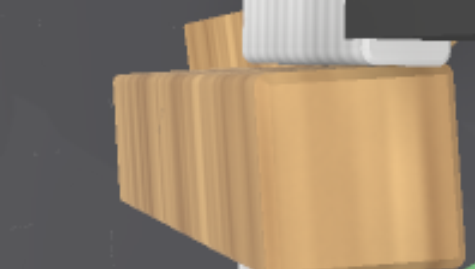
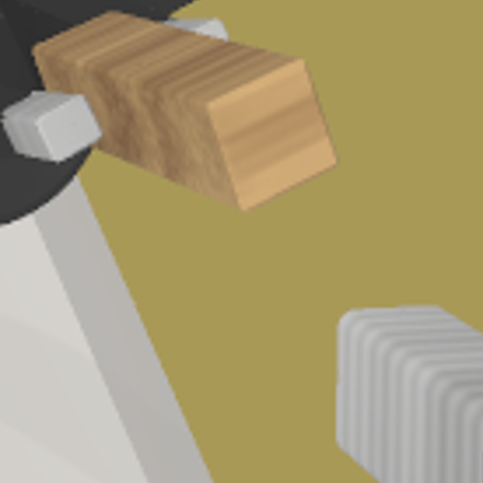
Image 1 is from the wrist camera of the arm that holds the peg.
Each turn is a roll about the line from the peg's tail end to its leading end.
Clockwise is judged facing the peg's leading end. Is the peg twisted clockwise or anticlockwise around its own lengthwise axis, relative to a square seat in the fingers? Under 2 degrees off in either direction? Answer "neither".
clockwise

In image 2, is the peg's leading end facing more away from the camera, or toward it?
toward

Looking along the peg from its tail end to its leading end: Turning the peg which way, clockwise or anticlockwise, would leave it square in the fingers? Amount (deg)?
clockwise, 4 degrees
